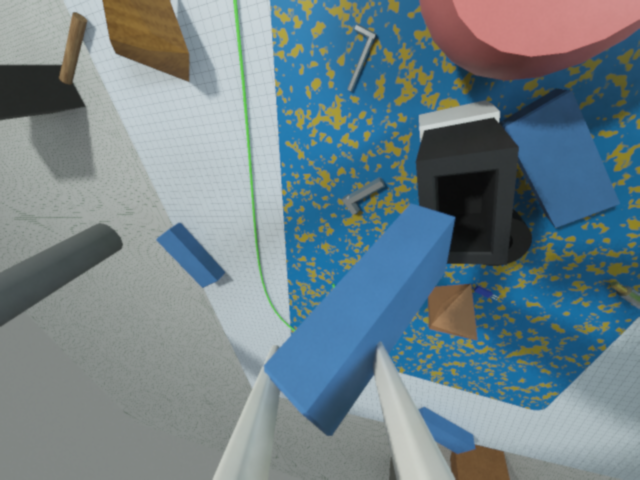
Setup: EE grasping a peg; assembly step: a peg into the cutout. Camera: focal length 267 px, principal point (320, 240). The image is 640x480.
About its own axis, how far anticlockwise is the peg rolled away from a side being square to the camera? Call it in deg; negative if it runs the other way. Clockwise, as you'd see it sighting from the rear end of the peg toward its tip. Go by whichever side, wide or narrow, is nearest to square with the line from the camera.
21

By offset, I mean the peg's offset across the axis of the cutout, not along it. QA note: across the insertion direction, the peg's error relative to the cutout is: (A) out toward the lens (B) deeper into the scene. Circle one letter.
B
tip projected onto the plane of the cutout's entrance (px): (430, 229)
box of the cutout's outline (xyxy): [434, 170, 496, 253]
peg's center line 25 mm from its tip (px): (400, 275)
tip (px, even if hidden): (430, 238)
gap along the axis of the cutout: 7.4 mm

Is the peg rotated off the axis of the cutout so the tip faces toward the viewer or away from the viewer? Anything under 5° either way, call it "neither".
toward

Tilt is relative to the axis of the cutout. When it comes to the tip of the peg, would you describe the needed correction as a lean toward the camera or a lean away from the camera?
Away

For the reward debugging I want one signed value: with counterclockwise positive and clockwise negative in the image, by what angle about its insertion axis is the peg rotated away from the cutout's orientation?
-10°

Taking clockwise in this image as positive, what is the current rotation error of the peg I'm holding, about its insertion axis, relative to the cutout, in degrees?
+10°
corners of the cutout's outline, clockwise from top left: (434, 177), (496, 170), (490, 253), (438, 253)
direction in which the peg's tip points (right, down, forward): [0.66, -0.63, 0.41]

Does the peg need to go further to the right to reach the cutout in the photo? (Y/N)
Y

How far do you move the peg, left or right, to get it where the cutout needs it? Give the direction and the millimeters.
13.7 mm right
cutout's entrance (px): (463, 216)
